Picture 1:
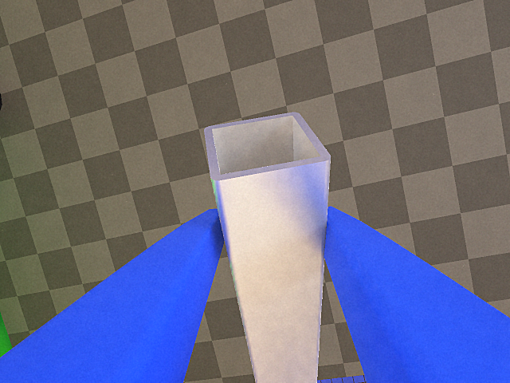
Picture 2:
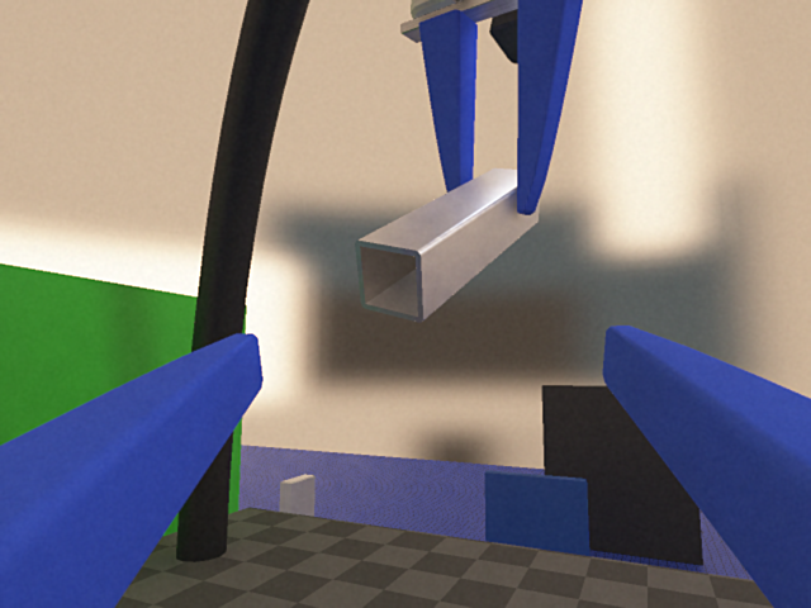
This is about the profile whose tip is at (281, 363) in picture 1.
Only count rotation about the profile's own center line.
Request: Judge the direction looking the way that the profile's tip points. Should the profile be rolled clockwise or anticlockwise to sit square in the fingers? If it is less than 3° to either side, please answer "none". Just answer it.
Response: Clockwise

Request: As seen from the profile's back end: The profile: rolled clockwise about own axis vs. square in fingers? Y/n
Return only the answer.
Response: No

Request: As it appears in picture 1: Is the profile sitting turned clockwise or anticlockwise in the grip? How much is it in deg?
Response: 12° anticlockwise

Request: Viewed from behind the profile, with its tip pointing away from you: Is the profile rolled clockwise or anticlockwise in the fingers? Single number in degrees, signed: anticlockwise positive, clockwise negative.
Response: 12
